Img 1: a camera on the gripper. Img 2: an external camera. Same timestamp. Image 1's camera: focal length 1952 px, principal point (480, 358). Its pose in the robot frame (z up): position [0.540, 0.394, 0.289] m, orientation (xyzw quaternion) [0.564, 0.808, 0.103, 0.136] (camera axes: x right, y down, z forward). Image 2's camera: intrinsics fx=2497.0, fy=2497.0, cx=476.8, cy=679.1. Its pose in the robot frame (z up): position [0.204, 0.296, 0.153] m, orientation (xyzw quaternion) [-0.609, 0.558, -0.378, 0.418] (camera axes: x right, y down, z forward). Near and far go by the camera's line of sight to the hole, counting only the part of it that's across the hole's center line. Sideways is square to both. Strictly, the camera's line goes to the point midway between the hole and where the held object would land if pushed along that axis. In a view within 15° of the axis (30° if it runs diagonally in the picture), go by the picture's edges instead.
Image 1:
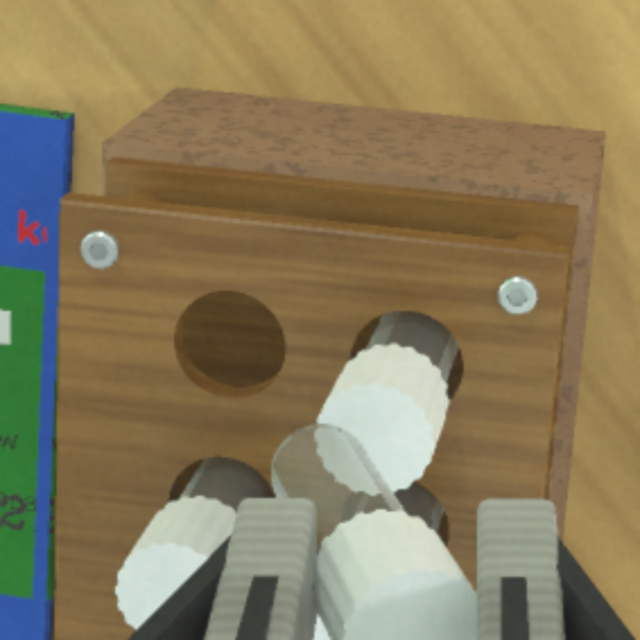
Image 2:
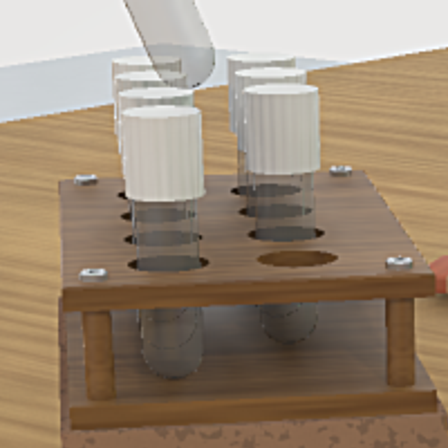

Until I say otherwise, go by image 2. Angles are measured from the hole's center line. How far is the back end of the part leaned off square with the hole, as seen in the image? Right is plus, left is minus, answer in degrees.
-22°
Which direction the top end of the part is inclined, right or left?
It is inclined to the left.
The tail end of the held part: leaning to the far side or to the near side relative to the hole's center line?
Near side
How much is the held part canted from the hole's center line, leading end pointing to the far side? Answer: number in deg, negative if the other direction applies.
+4
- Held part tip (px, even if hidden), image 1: (311, 456)
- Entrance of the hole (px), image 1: (229, 345)
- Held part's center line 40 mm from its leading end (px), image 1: (398, 609)
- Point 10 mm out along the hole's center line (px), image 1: (211, 371)
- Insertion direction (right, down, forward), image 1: [0.10, -0.32, 0.94]
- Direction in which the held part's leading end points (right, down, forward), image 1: [-0.28, -0.30, 0.91]
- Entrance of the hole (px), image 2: (297, 258)
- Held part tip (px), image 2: (196, 85)
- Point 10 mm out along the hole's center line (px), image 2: (295, 200)
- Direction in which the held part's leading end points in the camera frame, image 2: [0.37, 0.83, 0.43]
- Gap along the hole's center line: 29.8 mm
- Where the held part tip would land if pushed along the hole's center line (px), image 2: (204, 260)
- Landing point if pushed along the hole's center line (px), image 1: (356, 368)
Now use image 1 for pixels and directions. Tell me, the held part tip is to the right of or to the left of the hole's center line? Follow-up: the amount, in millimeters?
Right, 14.8 mm
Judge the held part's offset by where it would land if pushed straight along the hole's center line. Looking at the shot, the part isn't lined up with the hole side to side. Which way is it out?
Right
